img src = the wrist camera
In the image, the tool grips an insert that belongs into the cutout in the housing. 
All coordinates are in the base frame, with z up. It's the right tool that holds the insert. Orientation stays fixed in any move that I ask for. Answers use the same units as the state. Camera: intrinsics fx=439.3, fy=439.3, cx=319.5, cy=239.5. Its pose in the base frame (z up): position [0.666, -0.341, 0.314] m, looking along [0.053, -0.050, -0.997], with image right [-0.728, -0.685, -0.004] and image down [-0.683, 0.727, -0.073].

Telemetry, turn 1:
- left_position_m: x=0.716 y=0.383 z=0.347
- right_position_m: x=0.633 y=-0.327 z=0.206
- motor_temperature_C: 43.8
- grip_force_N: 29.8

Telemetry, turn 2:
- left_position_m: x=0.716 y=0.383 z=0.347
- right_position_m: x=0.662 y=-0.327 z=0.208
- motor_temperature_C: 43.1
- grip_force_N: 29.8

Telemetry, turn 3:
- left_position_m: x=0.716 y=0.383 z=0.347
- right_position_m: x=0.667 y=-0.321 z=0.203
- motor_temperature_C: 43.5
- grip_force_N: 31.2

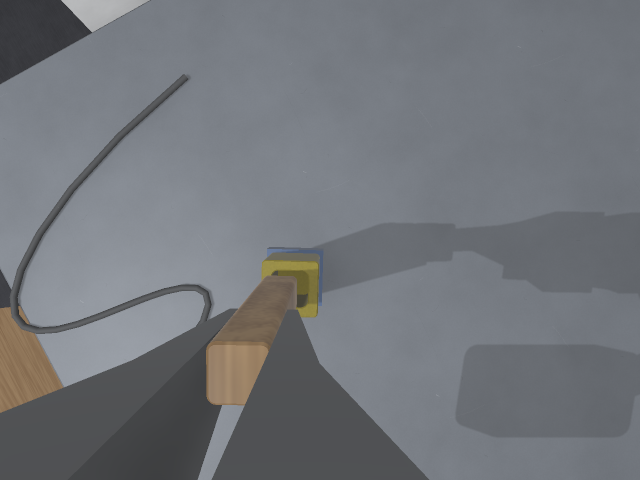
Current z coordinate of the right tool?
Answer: 0.203 m
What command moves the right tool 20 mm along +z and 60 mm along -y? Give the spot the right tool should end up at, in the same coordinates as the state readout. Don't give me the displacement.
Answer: x=0.667 y=-0.381 z=0.223
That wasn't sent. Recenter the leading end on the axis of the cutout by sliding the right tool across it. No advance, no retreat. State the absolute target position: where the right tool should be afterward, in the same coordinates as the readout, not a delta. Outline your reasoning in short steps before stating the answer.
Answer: Now at x=0.667 y=-0.321 z=0.203
Move by x=-0.002 y=-0.002 z=0.000
x: 0.667 - 0.002 = 0.665
y: -0.321 - 0.002 = -0.323
z: 0.203 + 0.000 = 0.203
=> x=0.665 y=-0.323 z=0.203
